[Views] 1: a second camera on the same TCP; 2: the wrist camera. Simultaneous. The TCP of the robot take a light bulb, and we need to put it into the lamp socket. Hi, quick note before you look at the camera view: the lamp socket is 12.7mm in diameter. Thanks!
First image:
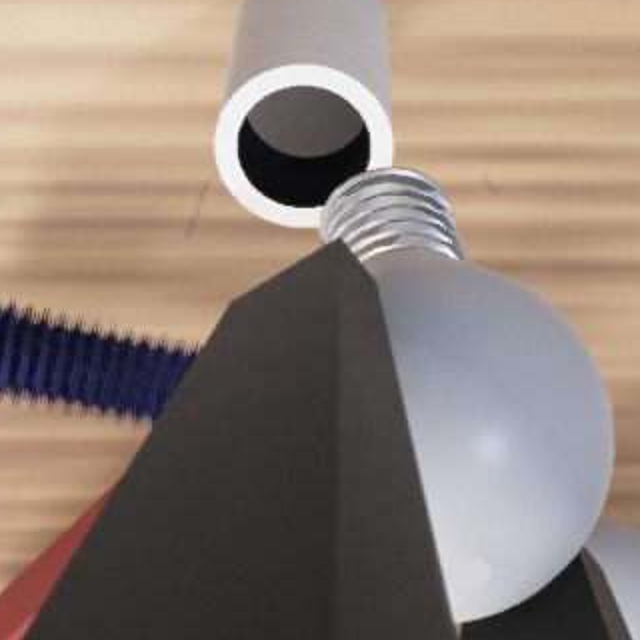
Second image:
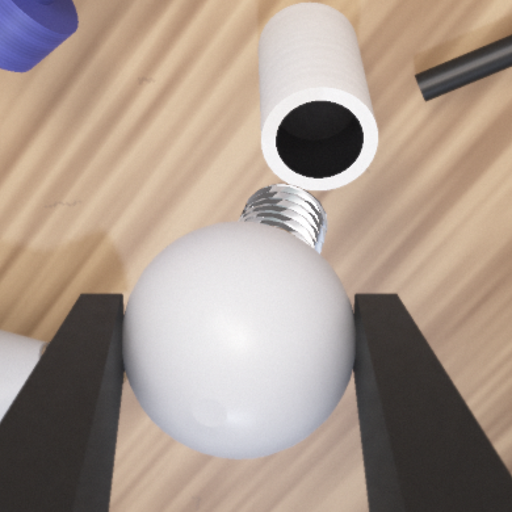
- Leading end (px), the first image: [385, 218]
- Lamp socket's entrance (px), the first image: [304, 147]
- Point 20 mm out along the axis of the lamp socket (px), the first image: [298, 244]
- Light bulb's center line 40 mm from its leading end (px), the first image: [461, 563]
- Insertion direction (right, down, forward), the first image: [-0.03, -0.43, 0.90]
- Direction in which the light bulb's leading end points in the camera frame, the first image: [-0.15, -0.60, 0.79]
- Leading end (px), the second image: [286, 219]
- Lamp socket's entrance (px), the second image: [319, 140]
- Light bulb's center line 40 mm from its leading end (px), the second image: [212, 405]
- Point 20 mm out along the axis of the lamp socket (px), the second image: [329, 212]
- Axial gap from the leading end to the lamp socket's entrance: 1.28 cm
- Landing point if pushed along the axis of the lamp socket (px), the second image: [282, 173]
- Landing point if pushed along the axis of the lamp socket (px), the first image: [383, 158]

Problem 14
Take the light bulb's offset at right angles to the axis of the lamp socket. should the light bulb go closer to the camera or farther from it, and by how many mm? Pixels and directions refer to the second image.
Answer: closer to the camera, 4.9 mm

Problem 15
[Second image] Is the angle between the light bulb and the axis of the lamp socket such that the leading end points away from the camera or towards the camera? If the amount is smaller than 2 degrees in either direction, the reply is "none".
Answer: Away

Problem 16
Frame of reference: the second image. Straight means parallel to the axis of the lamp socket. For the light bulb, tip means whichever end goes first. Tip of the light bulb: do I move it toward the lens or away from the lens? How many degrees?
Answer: Toward the lens, 2°

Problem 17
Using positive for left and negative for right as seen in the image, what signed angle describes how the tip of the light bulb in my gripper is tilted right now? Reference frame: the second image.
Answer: -13°

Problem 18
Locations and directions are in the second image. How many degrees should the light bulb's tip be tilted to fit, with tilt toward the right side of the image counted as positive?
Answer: -13°
